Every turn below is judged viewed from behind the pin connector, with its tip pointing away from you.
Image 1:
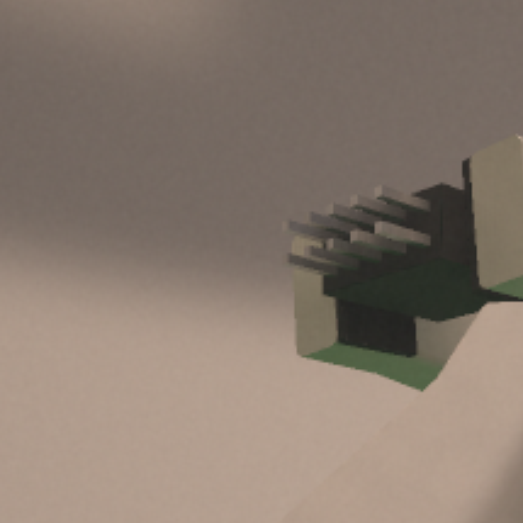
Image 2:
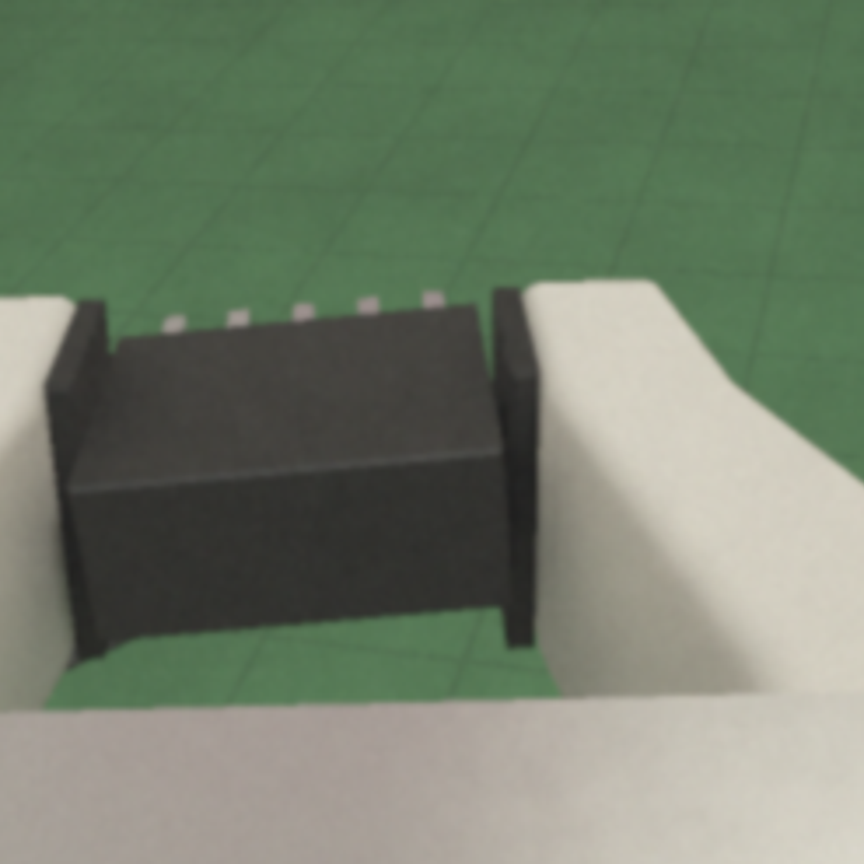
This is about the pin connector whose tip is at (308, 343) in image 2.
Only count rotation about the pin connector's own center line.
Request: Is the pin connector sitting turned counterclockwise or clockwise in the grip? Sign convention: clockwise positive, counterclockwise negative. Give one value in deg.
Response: -4.1
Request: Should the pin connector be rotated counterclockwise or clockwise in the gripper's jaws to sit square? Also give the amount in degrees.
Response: clockwise, 4.1°
